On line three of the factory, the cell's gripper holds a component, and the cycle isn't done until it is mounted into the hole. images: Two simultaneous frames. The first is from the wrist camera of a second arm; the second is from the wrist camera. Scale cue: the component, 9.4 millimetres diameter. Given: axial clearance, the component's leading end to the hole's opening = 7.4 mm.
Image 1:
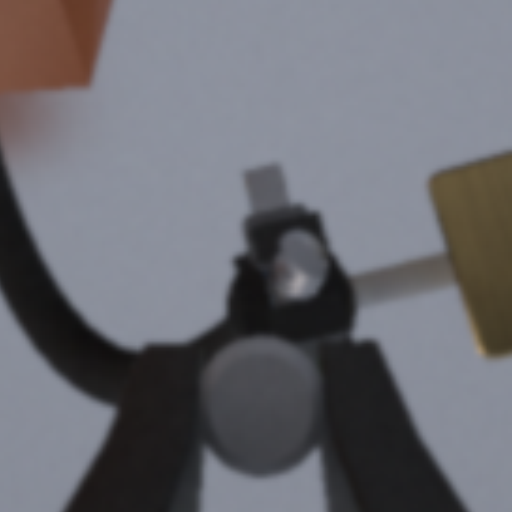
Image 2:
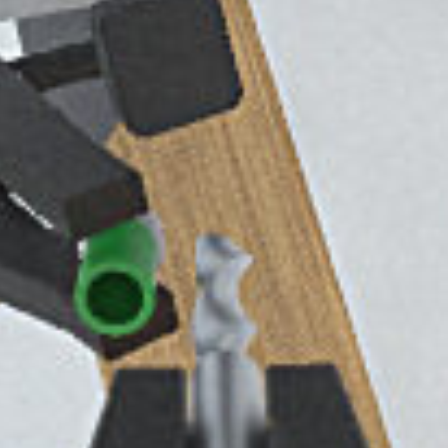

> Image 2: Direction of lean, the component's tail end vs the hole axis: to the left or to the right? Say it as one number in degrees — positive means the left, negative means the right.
+0.9
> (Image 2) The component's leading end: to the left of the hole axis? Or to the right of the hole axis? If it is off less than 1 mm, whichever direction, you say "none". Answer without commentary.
Right
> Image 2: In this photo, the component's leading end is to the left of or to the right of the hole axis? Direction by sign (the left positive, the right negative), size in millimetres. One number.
-18.1
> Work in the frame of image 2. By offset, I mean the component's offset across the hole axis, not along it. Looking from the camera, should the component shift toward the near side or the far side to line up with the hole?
Far side
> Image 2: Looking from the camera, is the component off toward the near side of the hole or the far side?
Near side
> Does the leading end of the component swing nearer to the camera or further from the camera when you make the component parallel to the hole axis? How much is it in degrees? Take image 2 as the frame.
Nearer, 1.0°
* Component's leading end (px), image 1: (303, 256)
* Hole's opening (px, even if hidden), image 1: (261, 395)
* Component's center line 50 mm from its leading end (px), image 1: (298, 277)
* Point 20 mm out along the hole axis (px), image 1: (260, 388)
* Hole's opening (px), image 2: (114, 298)
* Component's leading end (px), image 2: (222, 250)
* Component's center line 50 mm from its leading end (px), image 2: (227, 412)
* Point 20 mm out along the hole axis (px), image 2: (105, 356)
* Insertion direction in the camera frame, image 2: [-0.01, -0.21, 0.98]
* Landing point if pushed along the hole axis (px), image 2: (221, 232)
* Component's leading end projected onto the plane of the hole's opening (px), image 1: (305, 252)
